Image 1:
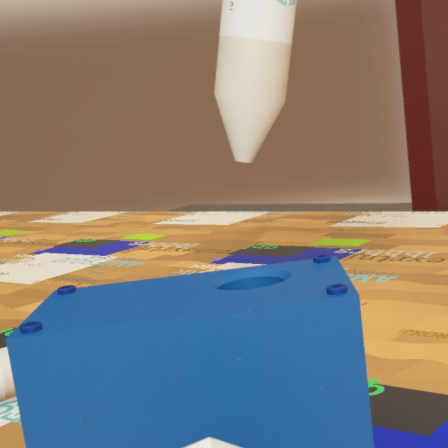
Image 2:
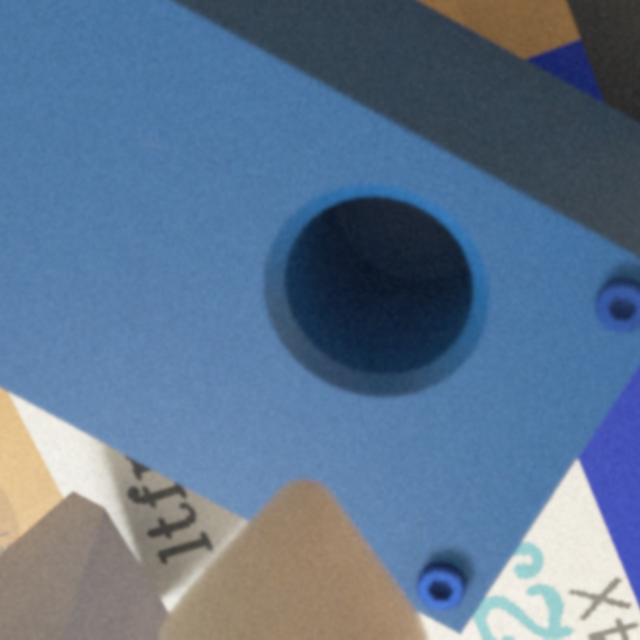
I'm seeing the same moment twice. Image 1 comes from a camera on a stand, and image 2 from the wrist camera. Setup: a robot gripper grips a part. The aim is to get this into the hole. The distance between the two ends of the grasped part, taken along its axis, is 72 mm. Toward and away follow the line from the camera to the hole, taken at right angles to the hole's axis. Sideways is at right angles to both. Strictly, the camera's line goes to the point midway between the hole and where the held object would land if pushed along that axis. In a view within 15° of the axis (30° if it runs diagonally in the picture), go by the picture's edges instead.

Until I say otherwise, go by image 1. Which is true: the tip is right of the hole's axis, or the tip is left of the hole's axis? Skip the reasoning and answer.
right

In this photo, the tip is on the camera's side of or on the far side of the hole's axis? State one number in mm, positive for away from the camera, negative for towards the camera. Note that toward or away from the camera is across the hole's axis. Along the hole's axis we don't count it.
-4.4

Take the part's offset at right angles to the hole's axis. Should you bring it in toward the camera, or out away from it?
Out away from it

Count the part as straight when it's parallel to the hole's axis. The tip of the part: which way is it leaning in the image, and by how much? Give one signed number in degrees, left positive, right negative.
13°

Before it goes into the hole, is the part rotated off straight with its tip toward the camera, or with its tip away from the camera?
It's rotated with its tip away from the camera.

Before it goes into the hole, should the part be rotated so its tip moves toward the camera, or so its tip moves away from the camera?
It should be rotated so its tip moves toward the camera.
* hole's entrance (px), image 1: (250, 279)
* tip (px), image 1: (243, 161)
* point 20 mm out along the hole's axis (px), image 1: (242, 217)
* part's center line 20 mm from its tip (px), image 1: (250, 94)
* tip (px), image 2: (304, 502)
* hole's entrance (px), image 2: (375, 293)
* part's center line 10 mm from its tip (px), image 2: (299, 578)
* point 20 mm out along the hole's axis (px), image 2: (341, 368)
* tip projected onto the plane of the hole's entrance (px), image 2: (376, 333)
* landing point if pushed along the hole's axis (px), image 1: (258, 281)

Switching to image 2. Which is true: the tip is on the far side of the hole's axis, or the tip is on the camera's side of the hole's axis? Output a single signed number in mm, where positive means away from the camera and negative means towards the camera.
4.6
